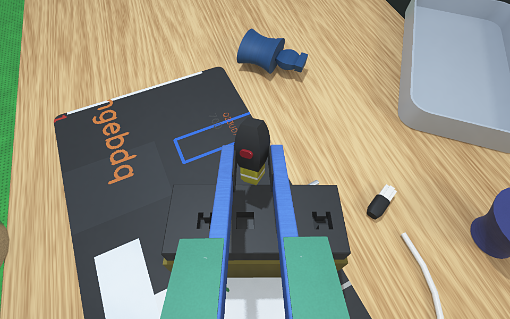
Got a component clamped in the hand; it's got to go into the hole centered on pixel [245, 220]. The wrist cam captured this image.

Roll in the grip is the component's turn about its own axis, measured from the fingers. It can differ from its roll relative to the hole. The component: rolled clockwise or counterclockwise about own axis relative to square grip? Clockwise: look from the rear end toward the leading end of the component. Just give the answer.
clockwise

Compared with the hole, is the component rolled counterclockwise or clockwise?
clockwise

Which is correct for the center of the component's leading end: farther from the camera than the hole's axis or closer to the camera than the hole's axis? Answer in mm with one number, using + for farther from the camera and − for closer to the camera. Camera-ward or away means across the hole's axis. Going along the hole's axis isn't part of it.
+18.7

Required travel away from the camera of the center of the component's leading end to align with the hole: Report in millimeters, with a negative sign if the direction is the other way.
-18.7

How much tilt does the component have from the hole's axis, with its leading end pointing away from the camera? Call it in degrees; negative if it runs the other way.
-20

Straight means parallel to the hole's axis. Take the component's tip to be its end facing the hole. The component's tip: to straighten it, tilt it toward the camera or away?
Away, by 20°.

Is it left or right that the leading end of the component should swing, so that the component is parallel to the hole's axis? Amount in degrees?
left, 2 degrees

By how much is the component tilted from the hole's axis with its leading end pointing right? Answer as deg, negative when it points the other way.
+2

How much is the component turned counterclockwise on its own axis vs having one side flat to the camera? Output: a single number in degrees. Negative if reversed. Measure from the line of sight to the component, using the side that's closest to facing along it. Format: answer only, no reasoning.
-26
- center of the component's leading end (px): (253, 179)
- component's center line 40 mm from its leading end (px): (252, 124)
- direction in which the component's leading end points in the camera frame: [0.01, 0.81, 0.59]
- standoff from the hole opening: 22.8 mm
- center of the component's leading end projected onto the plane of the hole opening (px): (252, 195)
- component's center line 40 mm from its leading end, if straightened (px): (254, 141)
